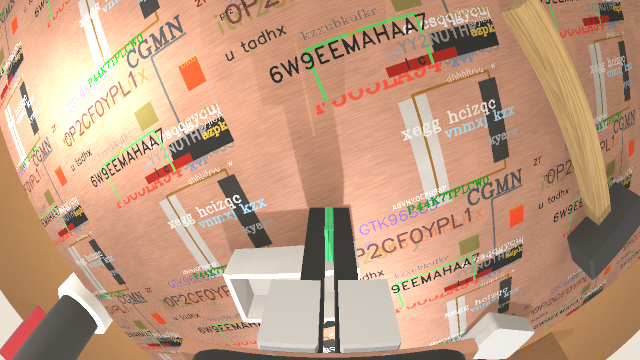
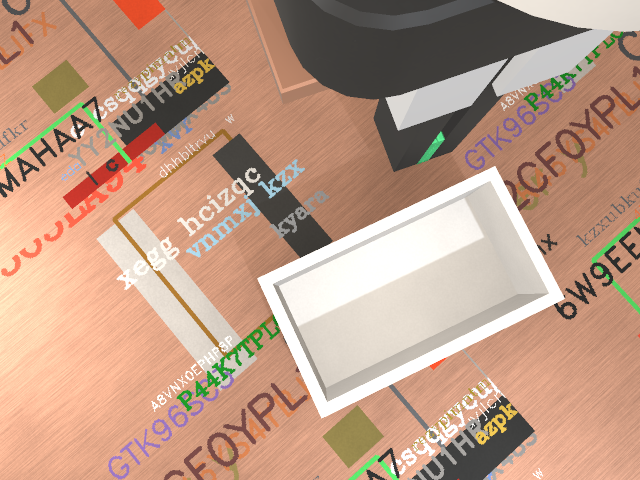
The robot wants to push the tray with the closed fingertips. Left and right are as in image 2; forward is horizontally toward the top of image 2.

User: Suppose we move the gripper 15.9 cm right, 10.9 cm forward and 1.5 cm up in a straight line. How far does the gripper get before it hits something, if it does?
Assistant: All the way
